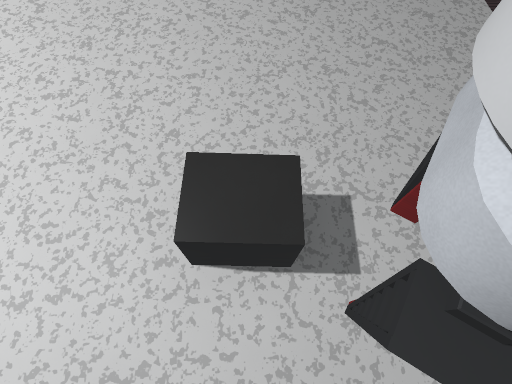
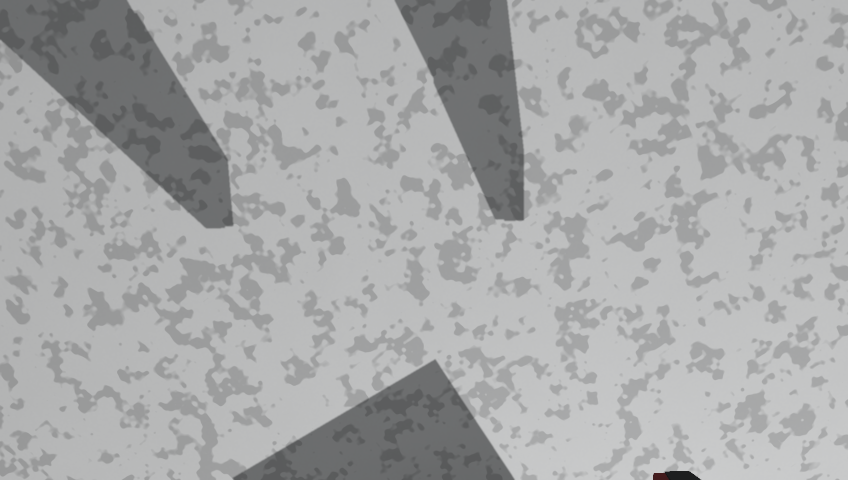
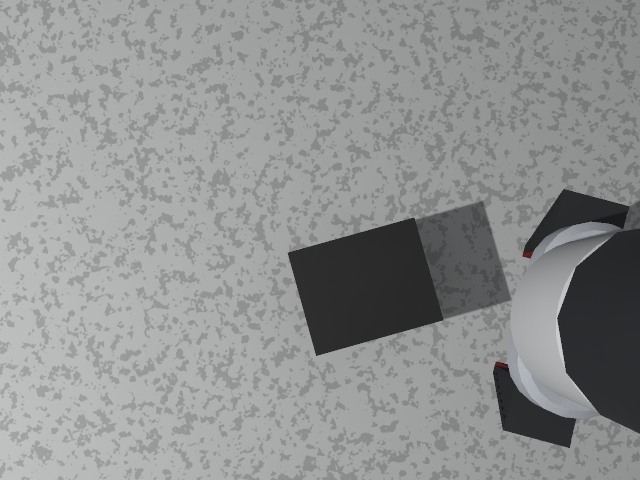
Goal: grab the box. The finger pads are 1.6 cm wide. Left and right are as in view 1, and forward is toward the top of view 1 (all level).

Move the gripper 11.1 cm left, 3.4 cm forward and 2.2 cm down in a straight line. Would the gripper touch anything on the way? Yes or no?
Yes
